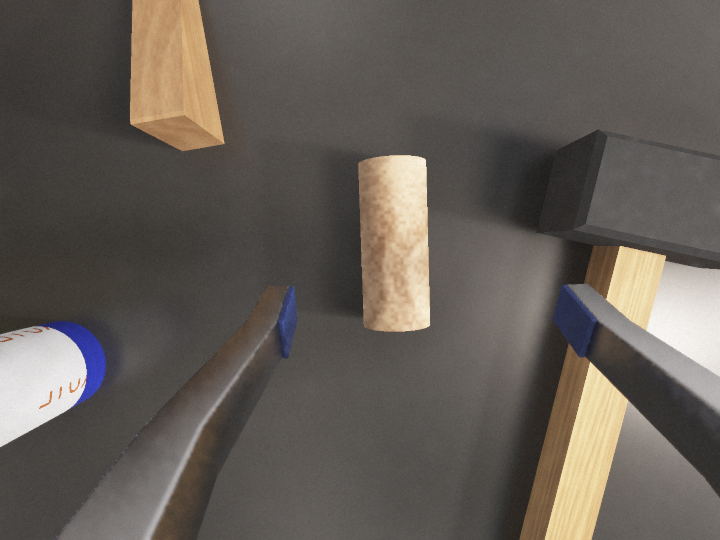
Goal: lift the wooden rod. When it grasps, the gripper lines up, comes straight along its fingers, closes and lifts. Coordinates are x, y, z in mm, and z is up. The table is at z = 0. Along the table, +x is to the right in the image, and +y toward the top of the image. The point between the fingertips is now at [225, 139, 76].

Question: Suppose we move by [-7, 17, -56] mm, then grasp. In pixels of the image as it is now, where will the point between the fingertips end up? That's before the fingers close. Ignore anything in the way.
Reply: [394, 250]

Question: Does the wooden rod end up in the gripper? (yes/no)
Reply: yes

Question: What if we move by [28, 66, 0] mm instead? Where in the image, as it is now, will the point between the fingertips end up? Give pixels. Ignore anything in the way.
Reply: [512, 102]

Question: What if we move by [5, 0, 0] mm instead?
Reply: [439, 303]

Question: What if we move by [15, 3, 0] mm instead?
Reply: [471, 295]

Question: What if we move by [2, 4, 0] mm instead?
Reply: [432, 291]
